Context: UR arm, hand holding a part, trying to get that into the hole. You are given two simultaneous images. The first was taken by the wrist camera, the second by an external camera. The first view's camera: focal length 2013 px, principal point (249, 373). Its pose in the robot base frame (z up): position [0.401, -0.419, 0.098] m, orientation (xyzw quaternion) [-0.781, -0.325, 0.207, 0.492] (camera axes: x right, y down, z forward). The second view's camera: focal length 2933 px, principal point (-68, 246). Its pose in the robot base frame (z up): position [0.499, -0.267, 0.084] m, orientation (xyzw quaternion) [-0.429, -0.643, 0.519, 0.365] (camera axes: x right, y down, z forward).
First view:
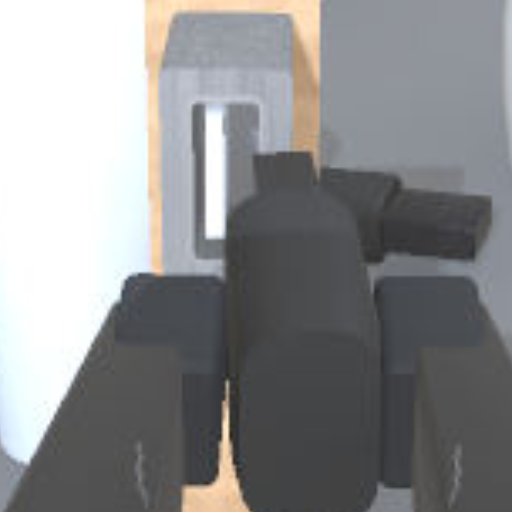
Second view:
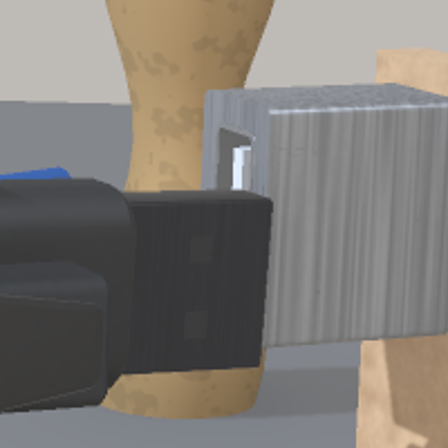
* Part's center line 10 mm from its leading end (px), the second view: (127, 282)
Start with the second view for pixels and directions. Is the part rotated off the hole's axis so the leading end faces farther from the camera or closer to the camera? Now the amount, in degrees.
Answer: 4° farther
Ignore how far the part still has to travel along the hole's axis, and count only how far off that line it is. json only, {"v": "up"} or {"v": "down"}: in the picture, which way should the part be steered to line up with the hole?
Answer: {"v": "up"}
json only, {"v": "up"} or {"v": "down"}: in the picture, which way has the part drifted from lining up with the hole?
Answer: {"v": "down"}
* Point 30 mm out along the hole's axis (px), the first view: (208, 351)
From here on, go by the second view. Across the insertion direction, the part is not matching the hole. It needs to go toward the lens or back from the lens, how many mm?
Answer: Back from the lens, 3.3 mm.
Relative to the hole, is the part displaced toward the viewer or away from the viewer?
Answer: Toward the viewer
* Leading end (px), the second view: (251, 277)
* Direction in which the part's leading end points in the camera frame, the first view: [-0.03, -0.40, 0.92]
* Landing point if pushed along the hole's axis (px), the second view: (257, 277)
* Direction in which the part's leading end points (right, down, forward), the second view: [0.90, -0.03, 0.43]
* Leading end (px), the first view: (282, 228)
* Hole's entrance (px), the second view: (231, 218)
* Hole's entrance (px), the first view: (226, 182)
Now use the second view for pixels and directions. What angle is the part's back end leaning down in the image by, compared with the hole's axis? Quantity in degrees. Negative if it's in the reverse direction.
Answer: -1
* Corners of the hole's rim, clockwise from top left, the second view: (219, 126), (252, 137), (244, 310), (212, 295)
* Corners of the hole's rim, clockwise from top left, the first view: (192, 101), (258, 102), (259, 259), (194, 259)
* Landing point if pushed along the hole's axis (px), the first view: (282, 226)
